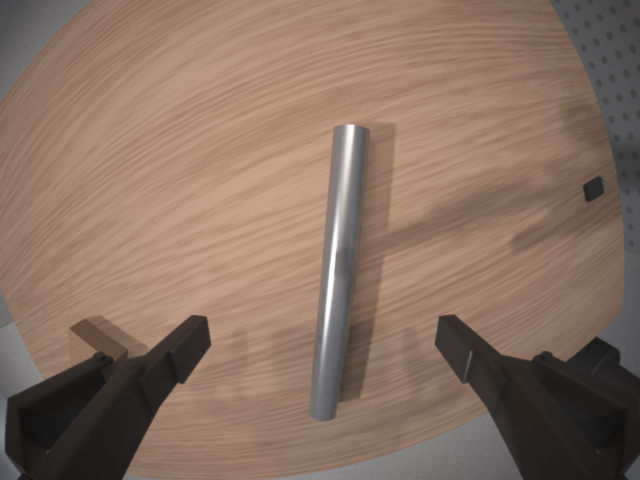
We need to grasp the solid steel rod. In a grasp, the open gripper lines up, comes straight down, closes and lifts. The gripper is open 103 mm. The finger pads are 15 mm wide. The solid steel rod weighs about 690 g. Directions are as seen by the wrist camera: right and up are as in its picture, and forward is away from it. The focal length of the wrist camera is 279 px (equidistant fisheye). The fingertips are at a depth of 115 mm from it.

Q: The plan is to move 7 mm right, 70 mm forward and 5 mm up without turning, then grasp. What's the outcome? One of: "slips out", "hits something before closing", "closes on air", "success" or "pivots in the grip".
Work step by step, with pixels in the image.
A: Open fingertips: (256, 292) and (405, 291)
Their height above the table: 7 mm
Way in: clear.
The fingers overlap it by 16 mm from their tips.
Width at the pads: 24 mm
Once gripped, the pads press on it about 5° from head-on.
Weight: about 690 g
Center of mass: (336, 293), 2 mm horizontally from the middle of where it's gripped
The pads can hold that.
Answer: success

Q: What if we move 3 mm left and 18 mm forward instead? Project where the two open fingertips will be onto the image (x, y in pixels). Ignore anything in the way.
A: (216, 319) and (417, 319)

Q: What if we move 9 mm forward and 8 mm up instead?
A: (215, 309) and (430, 308)

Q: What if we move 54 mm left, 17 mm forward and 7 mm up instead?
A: (136, 300) and (317, 310)

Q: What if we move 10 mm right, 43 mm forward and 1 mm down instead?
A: (251, 311) and (423, 309)
